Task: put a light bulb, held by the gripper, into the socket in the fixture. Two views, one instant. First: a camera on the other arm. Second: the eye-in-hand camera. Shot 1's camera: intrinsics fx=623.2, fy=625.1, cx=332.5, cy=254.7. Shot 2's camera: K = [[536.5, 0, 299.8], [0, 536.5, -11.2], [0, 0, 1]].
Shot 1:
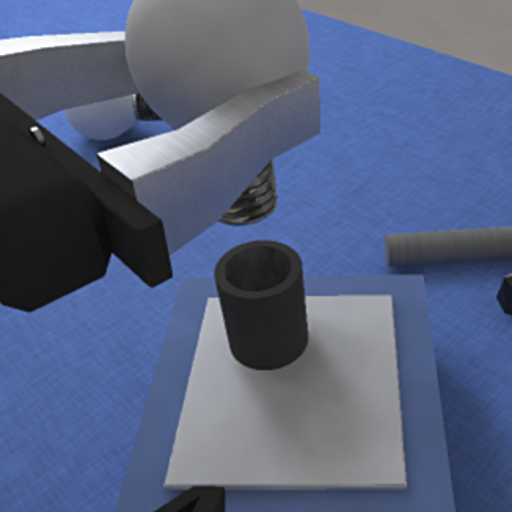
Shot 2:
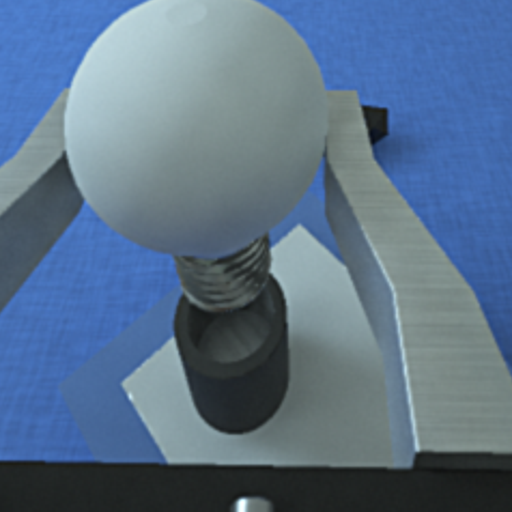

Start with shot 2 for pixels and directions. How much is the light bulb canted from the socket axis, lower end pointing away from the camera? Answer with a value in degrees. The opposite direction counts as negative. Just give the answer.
-1

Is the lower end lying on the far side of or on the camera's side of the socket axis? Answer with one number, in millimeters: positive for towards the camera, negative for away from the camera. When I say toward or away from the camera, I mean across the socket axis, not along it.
3.8
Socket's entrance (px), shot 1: (258, 267)
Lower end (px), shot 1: (243, 206)
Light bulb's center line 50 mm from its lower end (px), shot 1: (223, 76)
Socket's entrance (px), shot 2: (230, 313)
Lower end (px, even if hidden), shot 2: (225, 266)
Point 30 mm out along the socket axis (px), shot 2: (222, 261)
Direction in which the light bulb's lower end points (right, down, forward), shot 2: [0.01, 0.84, 0.54]
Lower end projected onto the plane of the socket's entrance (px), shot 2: (234, 325)
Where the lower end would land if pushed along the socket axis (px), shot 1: (254, 273)

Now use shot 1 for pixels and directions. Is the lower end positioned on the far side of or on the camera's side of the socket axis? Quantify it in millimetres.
Camera's side, 3.3 mm

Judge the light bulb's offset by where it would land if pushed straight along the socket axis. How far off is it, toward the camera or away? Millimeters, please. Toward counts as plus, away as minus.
+3.3 mm

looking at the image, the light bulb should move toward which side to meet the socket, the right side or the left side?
the right side
